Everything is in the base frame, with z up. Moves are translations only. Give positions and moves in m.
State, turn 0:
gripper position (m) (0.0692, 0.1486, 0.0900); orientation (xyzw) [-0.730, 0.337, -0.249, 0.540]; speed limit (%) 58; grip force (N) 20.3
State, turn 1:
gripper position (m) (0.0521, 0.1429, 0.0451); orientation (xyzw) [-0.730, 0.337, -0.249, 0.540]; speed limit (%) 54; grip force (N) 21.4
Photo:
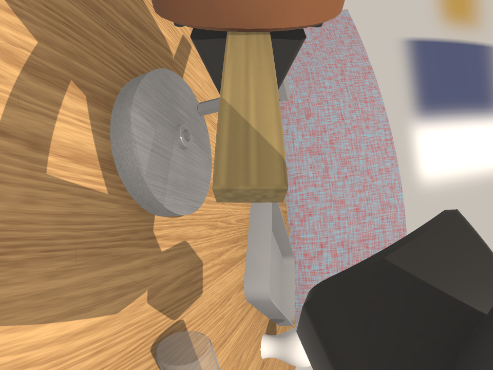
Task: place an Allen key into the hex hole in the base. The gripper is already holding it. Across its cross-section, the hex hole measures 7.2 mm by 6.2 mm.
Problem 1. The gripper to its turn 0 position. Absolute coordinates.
(0.0692, 0.1486, 0.0900)
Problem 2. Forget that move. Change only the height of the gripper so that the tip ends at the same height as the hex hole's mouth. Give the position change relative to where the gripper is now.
(0.0000, 0.0000, -0.0080)
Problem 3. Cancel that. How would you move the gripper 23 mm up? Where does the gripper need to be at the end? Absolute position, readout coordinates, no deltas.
(0.0521, 0.1429, 0.0681)
